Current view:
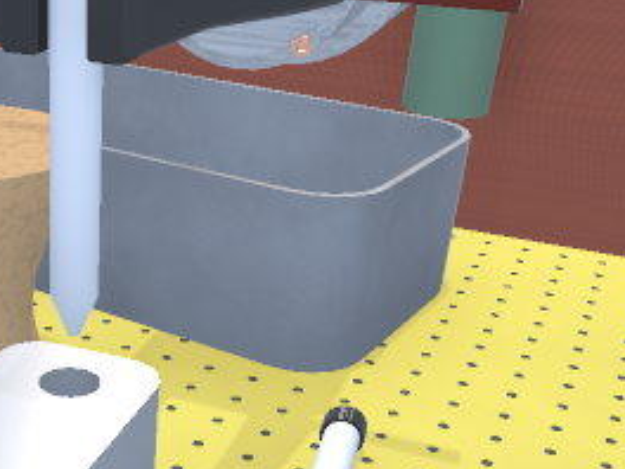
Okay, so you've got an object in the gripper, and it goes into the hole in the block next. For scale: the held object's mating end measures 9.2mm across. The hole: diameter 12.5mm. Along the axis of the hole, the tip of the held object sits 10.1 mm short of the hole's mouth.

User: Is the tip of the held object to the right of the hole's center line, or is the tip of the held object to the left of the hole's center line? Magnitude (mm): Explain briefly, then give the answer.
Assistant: Leading end at [73, 334], hole at [69, 382]
Gap along the axis ≈ 10.1 mm
Pushed straight in, it lands at [73, 379]
Its miss has a component of 3.6 px right
Scale that way ≈ 5.0 px/mm
Offset = 3.6 / 5.0 = 0.7 mm
=> 0.7 mm right
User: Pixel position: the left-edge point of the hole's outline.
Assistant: [38, 381]
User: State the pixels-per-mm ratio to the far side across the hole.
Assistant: 2.4
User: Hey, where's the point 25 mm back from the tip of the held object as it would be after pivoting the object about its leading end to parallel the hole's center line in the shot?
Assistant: [74, 211]
